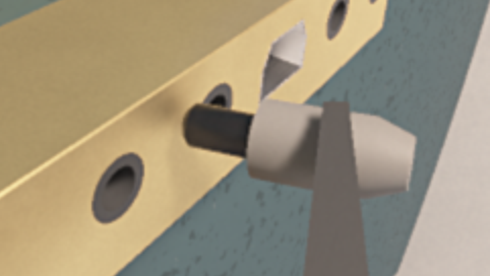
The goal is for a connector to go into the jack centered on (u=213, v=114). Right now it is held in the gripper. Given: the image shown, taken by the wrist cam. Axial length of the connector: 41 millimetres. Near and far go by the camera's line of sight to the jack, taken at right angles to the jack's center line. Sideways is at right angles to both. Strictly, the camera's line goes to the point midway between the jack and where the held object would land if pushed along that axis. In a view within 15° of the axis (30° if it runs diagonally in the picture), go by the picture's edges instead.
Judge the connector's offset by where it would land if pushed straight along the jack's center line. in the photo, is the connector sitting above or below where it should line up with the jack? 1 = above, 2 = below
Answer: 2
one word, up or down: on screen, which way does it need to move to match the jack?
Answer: up
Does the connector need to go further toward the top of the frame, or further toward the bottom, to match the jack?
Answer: Further toward the top
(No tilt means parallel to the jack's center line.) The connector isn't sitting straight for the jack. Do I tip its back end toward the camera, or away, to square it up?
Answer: Toward
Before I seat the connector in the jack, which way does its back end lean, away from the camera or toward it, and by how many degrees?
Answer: Away from the camera, by 7 degrees.
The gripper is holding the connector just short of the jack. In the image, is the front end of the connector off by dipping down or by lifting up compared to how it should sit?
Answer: down
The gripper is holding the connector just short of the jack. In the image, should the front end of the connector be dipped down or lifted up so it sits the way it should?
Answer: up
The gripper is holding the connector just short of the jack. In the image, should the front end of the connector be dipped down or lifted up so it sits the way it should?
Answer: up
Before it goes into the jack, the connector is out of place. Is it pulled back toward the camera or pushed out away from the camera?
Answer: Pulled back
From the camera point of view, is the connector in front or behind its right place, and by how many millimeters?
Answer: In front, 13 mm
